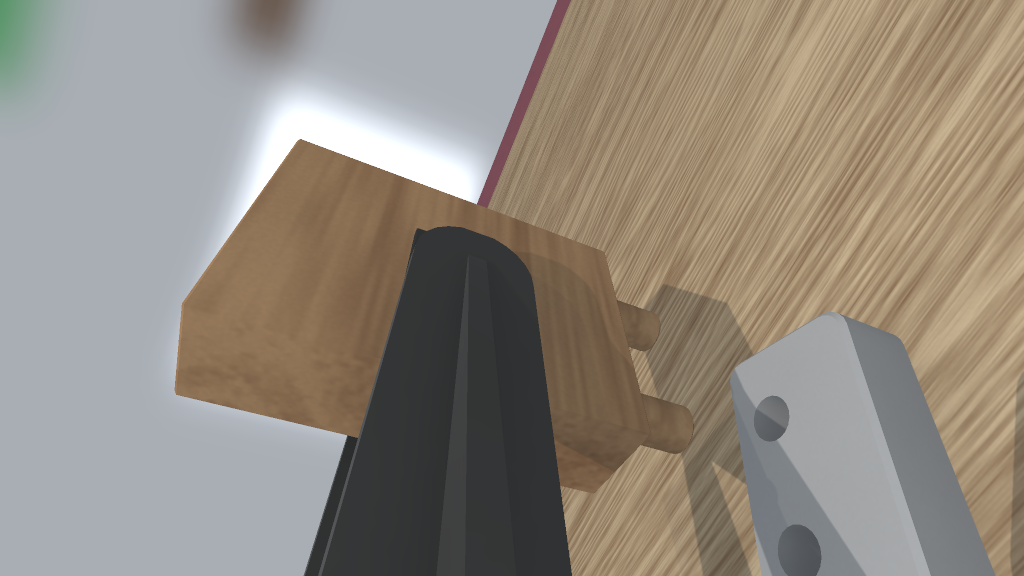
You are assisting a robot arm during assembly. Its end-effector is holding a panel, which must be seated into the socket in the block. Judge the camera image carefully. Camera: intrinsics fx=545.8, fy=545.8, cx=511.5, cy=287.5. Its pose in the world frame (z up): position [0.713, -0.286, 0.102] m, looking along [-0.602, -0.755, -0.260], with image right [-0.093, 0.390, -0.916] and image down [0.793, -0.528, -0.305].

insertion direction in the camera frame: [0.92, 0.30, 0.26]
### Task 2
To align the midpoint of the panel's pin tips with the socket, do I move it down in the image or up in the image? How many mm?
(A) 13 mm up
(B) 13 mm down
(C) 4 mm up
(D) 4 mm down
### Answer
B
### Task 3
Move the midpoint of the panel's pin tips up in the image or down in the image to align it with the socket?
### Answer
down
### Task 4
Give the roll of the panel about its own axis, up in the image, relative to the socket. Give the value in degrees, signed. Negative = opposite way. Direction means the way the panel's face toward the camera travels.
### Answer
+15
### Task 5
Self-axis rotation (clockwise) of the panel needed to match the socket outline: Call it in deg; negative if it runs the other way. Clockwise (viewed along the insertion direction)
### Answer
+15
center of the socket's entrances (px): [783, 480]
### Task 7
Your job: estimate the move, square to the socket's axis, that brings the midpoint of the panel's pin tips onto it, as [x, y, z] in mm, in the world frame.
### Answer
[15.4, 1.1, 0.0]
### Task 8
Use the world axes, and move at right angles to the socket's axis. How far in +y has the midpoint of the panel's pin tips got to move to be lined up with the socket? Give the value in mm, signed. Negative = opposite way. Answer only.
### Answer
+1
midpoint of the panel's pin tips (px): [663, 377]
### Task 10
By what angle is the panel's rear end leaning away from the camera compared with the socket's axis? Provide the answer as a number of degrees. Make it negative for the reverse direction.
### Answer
0
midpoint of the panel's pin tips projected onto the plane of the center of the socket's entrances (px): [764, 408]
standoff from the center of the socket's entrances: 25 mm
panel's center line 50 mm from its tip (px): [422, 301]
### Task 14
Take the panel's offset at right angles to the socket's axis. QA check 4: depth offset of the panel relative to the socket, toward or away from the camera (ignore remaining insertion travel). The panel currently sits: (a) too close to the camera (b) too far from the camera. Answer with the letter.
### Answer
b
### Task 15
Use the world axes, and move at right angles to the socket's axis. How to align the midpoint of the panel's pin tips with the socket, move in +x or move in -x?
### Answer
+x
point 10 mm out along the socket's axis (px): [741, 469]
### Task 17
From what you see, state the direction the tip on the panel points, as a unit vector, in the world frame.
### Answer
[0.00, 0.00, -1.00]
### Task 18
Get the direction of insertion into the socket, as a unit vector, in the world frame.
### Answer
[0.00, 0.00, -1.00]
